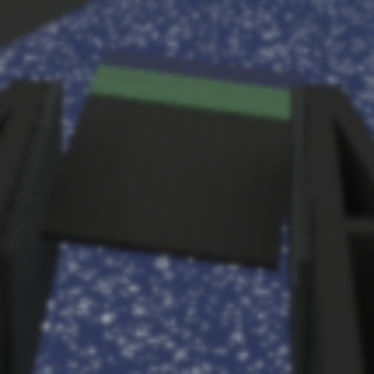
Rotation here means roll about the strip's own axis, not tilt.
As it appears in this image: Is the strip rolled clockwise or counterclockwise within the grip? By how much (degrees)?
clockwise, 6 degrees

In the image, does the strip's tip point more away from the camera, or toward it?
away

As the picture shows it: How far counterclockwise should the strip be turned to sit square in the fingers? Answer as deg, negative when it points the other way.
6

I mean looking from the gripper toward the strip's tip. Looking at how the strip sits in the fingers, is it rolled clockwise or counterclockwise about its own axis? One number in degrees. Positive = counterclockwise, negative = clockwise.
-6

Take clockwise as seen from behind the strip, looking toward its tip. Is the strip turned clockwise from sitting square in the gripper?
yes
